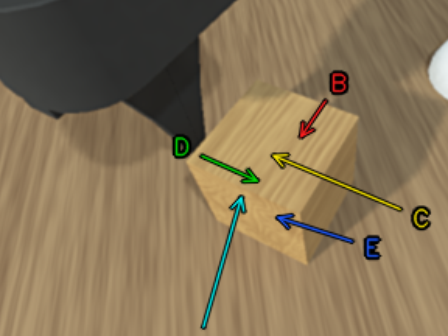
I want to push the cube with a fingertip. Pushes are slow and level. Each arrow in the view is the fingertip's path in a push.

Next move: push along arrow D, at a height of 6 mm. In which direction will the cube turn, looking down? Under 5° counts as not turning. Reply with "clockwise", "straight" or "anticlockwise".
straight
